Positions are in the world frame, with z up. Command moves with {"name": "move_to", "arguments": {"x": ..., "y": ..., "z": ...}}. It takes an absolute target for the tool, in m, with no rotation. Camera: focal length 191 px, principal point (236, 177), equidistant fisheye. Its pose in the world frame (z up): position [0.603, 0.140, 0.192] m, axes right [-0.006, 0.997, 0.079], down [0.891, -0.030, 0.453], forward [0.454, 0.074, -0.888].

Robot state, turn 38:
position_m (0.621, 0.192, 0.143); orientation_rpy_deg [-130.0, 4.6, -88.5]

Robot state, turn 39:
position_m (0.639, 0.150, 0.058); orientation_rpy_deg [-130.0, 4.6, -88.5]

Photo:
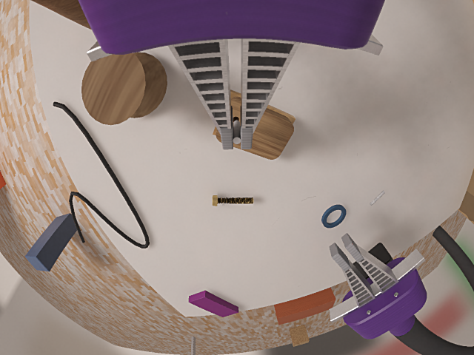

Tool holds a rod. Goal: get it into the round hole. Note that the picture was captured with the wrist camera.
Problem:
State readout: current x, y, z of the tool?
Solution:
(0.639, 0.150, 0.058)

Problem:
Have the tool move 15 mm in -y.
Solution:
{"name": "move_to", "arguments": {"x": 0.639, "y": 0.135, "z": 0.058}}

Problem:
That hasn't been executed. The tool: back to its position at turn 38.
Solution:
{"name": "move_to", "arguments": {"x": 0.621, "y": 0.192, "z": 0.143}}

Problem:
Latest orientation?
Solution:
[-130.0, 4.6, -88.5]
